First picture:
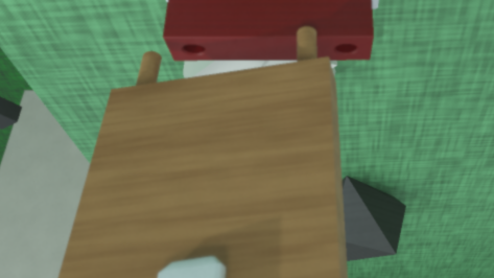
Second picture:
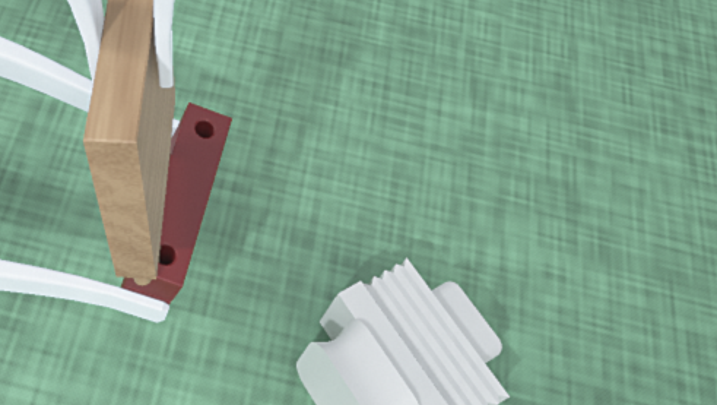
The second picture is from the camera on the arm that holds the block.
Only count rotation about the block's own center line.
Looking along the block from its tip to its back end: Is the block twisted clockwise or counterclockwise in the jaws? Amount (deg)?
Counterclockwise, 6°
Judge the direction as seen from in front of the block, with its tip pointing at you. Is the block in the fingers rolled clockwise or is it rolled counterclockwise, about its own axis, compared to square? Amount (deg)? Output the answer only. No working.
Counterclockwise, 6°
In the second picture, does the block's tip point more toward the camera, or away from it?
Away
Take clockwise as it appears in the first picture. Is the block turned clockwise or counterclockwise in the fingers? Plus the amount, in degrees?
Clockwise, 6°
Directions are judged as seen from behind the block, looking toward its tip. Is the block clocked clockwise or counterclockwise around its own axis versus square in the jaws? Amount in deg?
Clockwise, 6°
